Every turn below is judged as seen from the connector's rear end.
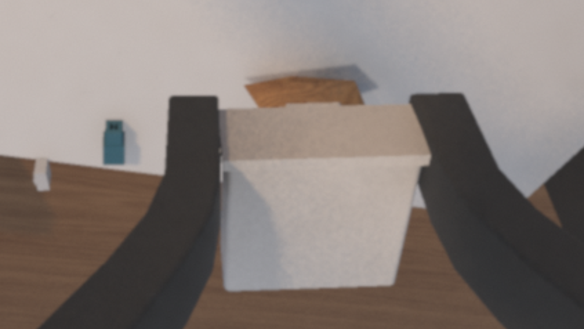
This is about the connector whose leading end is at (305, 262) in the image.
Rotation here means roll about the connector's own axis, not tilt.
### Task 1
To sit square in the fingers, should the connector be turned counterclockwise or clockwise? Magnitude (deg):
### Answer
Clockwise, 2°

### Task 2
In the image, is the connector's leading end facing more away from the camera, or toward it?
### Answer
Away

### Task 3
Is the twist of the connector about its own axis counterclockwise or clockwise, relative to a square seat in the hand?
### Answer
Counterclockwise
